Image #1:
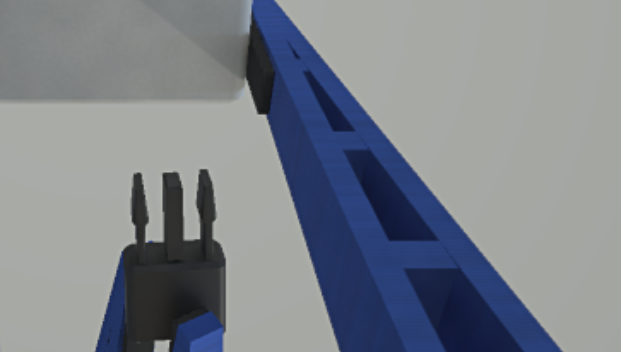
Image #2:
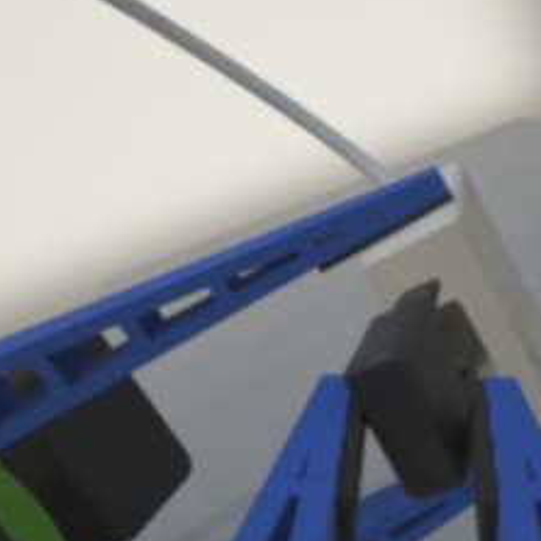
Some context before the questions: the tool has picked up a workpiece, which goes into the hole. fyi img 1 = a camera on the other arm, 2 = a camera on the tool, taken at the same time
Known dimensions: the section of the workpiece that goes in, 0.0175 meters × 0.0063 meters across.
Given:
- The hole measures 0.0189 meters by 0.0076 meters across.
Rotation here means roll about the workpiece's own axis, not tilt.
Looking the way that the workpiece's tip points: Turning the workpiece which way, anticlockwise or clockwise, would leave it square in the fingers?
clockwise

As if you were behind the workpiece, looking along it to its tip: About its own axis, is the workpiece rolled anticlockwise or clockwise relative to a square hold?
anticlockwise

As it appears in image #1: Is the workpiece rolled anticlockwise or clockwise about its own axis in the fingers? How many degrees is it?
clockwise, 27°

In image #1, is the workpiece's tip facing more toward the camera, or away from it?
toward
